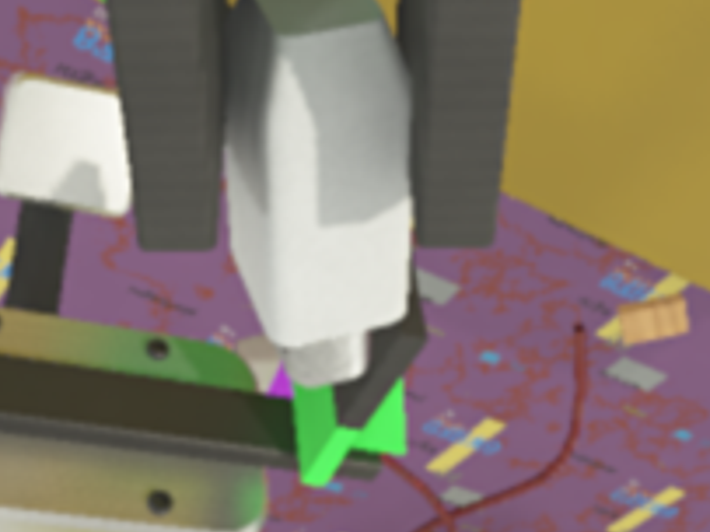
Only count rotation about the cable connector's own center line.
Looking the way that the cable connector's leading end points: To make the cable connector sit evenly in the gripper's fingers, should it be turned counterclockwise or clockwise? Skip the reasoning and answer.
Clockwise
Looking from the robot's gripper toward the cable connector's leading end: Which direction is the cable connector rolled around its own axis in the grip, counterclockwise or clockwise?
Counterclockwise
